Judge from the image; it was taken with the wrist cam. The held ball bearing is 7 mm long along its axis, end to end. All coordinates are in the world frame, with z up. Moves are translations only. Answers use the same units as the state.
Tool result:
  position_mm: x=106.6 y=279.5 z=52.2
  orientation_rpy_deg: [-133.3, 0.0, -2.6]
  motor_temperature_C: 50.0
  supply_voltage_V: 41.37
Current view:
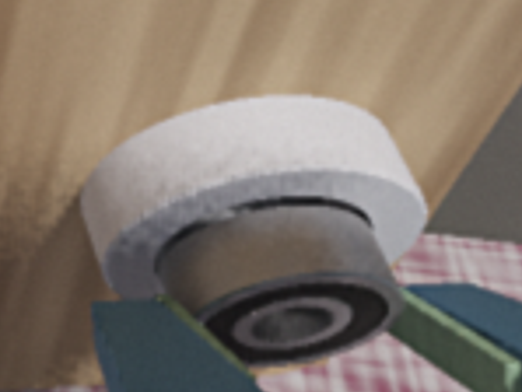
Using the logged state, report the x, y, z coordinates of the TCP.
x=106.6 y=279.5 z=52.2
